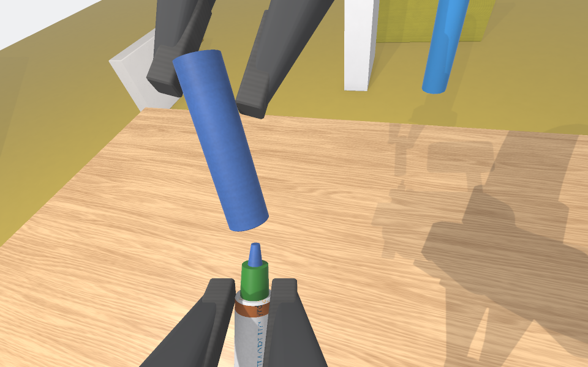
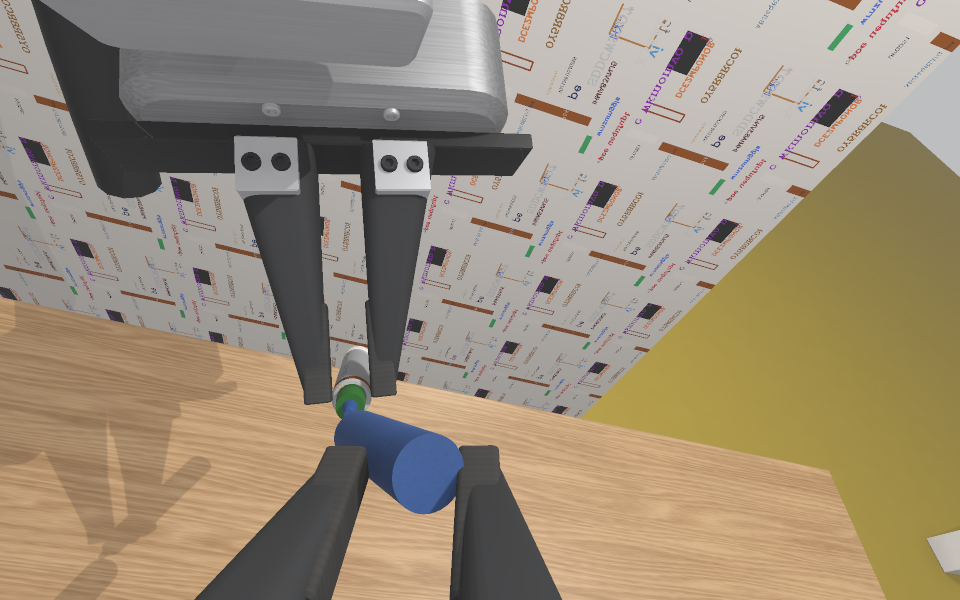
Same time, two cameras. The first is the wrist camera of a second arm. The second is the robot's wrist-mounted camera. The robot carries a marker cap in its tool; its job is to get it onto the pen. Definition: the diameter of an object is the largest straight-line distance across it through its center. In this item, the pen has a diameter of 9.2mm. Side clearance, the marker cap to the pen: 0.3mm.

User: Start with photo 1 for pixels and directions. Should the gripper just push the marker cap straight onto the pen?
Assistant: Not yet. Tilt the marker cap's back end 17° right and 8° to the far side, pivoting on its leading end. Shift the marker cap 2 mm right and 5 mm to the near side. Then slide it straight on.

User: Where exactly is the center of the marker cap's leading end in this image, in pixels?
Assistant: x=249, y=221

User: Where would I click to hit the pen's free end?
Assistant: x=255, y=243

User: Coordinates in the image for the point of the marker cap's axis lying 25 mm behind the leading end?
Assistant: x=226, y=148

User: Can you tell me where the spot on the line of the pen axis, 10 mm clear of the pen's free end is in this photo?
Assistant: x=256, y=212

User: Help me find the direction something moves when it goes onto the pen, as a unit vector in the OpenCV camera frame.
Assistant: [-0.03, 0.99, 0.11]

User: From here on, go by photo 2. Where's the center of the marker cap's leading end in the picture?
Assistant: x=359, y=435

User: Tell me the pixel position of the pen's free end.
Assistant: x=348, y=414

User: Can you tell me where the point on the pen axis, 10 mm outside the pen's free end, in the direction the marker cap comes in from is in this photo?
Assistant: x=347, y=426

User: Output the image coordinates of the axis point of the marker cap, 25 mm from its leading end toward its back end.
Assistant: x=385, y=449

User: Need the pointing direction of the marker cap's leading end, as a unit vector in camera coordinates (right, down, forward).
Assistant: [-0.47, 0.13, 0.87]

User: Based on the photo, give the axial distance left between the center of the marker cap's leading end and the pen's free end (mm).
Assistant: 6

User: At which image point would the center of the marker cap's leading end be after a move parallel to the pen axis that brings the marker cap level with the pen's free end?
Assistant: x=359, y=427

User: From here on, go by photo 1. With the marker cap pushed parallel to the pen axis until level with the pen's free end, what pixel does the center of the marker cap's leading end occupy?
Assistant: x=249, y=239
